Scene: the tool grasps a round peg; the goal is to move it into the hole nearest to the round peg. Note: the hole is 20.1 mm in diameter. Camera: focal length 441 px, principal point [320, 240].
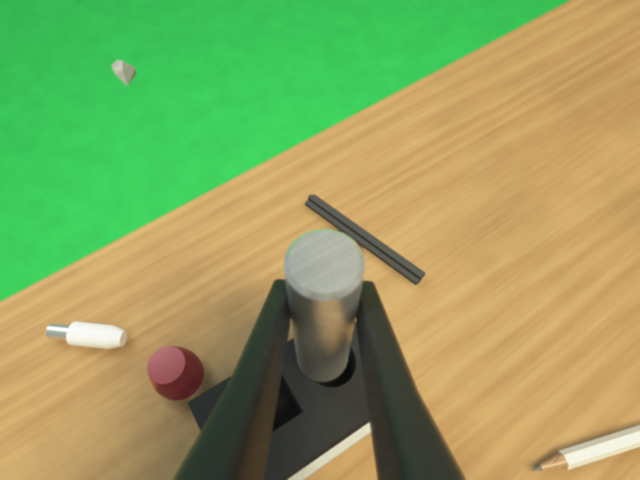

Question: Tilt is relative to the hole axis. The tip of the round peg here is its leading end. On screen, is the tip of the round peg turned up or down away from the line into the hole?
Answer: down
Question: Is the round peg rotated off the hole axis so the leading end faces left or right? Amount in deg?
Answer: 0°
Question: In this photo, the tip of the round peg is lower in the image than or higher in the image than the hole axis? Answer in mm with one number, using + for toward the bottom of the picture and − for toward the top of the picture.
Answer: 0.0
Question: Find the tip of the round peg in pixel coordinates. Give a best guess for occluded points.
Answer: [322, 356]
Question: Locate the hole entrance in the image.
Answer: [331, 362]
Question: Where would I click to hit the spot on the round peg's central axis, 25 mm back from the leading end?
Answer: [322, 335]
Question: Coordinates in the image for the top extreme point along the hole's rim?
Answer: [331, 337]
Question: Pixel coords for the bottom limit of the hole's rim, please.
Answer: [331, 387]
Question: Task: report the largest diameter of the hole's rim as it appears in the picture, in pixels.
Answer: 50 px
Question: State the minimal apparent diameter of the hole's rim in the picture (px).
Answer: 49 px
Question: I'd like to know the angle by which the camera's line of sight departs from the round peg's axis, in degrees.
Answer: 17°
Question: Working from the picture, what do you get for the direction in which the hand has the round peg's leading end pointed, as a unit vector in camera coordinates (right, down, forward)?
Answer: [0.00, 0.52, 0.85]
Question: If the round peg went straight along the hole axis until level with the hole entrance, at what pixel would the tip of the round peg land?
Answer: [322, 362]
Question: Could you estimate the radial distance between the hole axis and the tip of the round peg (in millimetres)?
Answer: 3.8 mm
